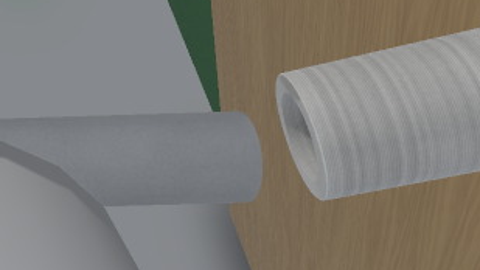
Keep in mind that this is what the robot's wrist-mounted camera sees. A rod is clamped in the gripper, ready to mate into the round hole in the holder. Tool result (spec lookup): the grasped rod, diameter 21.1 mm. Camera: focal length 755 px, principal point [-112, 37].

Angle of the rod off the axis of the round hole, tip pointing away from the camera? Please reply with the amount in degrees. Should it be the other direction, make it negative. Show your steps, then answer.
If it were straight, the rod would be seen about 82° from end-on
It's seen about 67° from end-on
Its back end leans 82 - 67 = 15° toward the camera, so its tip points away from the camera
Final answer: 15

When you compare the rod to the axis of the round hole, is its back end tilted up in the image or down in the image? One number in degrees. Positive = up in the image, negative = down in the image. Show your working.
Tip at [241, 156]
30 mm back along its center line: [112, 160]
If it were straight, that would be at [112, 183]
The difference has a component of 22.1 px up in the image
At about 4.3 px/mm, that's 22.1 / 4.3 = 5.1 mm
Its back end leans asin(5.1 / 30) = 10° that way, so its tip points down in the image
Final answer: 10
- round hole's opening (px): [299, 136]
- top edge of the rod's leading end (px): [235, 111]
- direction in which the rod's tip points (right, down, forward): [1.00, -0.04, -0.03]
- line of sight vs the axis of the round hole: 78°
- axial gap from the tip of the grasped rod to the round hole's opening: 14.2 mm
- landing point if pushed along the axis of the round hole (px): [306, 142]
